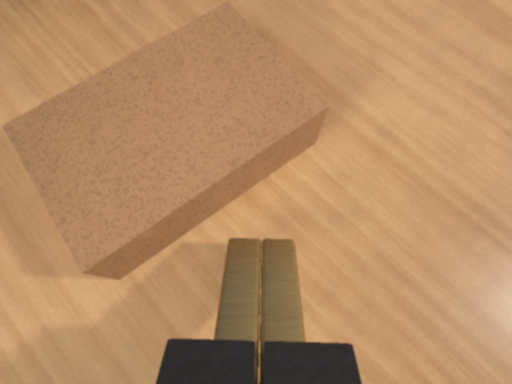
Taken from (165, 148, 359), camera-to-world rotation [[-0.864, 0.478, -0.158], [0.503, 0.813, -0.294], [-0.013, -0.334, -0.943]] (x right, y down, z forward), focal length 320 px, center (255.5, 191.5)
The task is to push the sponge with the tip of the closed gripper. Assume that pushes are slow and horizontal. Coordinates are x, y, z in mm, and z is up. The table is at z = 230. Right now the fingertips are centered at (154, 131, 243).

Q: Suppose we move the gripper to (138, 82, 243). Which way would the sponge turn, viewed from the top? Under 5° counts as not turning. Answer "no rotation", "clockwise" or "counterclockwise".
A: counterclockwise

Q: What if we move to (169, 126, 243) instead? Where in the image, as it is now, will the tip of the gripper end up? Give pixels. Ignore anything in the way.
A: (219, 257)

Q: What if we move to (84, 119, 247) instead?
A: (397, 129)
